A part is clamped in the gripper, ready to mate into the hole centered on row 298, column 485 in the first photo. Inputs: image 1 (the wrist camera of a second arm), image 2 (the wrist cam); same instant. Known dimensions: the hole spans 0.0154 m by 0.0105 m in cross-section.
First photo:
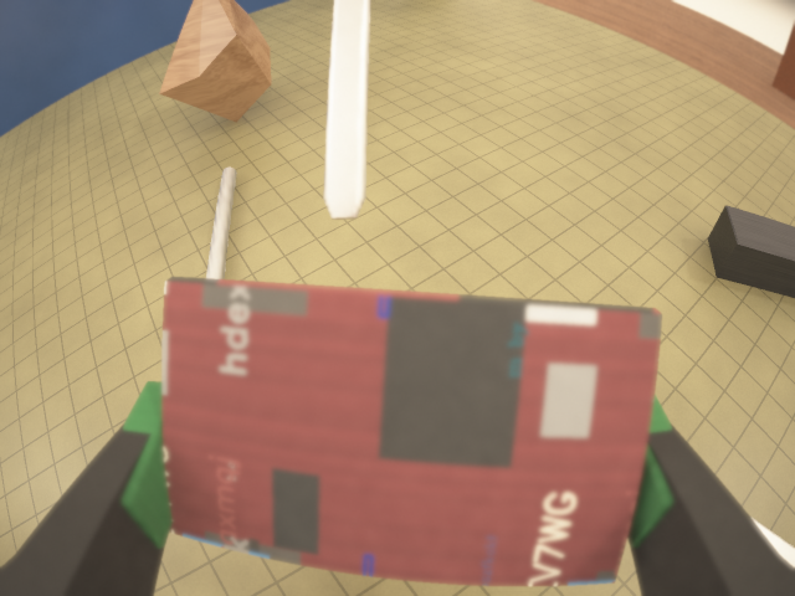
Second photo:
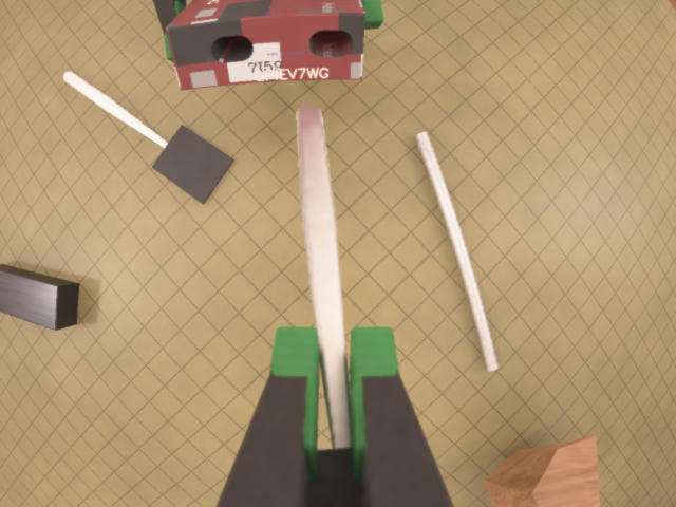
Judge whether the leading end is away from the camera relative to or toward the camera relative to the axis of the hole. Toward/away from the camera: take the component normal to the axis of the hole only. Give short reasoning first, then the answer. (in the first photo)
The first photo: leading end at (344, 218), hole at (485, 298)
The second photo: leading end at (308, 107), hole at (232, 49)
Let g be the gap along the axis, d the offset away from the first photo's camera, and s the offset to the right in the first photo
s ≈ -24.8 mm
In the first photo it looks 13.8 mm out along the axis: 1.0 g - 0.02 d = 13.8
In the second photo it looks 7.4 mm out along the axis: 0.43 g + 0.73 d + 0.54 s = 7.4
Solving: g = 14.2 mm, d = 20.1 mm
So: away
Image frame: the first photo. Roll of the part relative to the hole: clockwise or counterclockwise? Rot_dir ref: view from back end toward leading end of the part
clockwise
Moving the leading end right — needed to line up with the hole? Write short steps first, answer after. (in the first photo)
Leading end at (344, 218), hole at (485, 298)
Gap along the axis ≈ 14.1 mm
Pushed straight in, it lands at (338, 290)
Its miss has a component of 146.2 px left
Scale that way ≈ 5.9 px/mm
Offset = 146.2 / 5.9 = 24.8 mm
So: yes
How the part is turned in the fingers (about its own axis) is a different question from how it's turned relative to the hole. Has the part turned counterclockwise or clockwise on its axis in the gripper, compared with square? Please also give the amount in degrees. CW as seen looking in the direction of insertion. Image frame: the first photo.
clockwise, 6 deg
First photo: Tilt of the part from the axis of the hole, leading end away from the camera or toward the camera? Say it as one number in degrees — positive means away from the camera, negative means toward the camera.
0
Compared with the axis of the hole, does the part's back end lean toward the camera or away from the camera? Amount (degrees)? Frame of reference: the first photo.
0 deg
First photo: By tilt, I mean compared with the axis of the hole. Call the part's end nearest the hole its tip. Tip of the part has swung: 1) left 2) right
2
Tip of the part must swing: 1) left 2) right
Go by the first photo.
1
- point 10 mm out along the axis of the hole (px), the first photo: (489, 231)
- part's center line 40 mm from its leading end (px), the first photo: (349, 42)
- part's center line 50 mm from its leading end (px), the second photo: (318, 212)
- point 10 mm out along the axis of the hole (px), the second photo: (226, 60)
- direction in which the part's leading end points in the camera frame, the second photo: [-0.10, -0.80, 0.60]
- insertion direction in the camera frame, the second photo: [-0.04, -0.80, 0.60]
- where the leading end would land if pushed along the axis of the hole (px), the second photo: (309, 87)
